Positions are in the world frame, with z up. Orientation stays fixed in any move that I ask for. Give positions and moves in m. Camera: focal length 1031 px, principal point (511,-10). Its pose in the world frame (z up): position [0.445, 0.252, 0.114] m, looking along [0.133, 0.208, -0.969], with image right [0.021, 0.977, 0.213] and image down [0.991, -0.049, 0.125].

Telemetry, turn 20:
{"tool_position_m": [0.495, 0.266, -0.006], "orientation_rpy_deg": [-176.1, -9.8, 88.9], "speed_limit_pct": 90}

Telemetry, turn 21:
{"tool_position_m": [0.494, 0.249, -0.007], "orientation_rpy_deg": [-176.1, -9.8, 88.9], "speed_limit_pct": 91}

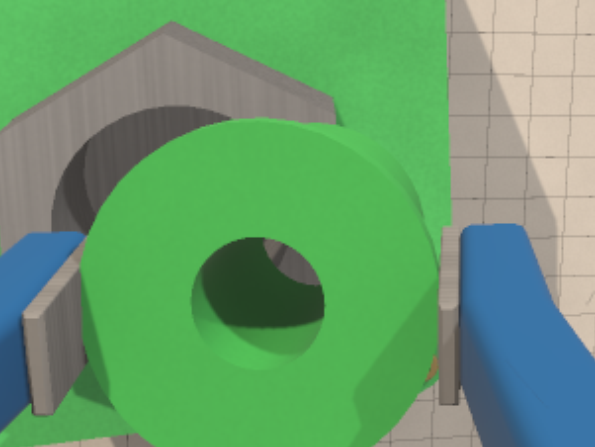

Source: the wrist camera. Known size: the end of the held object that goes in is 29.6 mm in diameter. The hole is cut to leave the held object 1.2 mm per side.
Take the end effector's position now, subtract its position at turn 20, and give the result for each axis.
[-0.001, -0.017, -0.001]
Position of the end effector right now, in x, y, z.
[0.494, 0.249, -0.007]
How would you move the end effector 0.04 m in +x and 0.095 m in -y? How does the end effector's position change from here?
[0.040, -0.095, 0.000]
